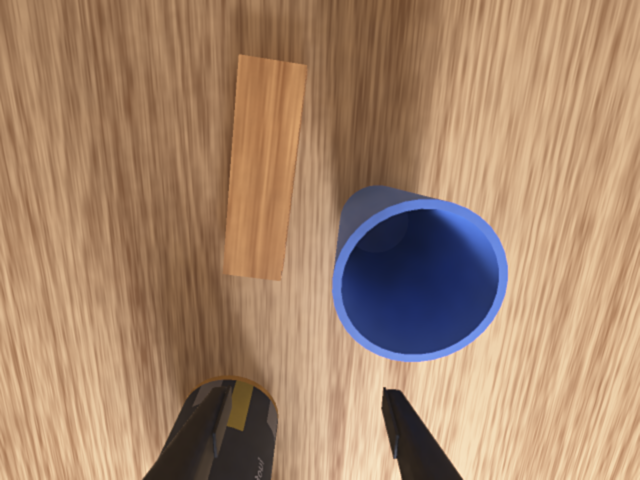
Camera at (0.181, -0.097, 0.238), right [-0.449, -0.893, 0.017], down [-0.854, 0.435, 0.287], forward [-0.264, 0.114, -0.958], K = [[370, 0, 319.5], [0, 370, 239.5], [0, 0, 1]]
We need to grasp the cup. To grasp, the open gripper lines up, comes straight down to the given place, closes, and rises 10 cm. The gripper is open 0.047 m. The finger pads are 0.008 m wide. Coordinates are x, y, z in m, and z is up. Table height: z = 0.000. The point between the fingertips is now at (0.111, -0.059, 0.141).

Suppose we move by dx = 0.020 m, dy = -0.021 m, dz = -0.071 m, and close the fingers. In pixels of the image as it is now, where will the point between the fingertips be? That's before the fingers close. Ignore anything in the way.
(329, 245)

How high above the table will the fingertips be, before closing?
0.070 m

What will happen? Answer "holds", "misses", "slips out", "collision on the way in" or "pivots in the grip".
holds
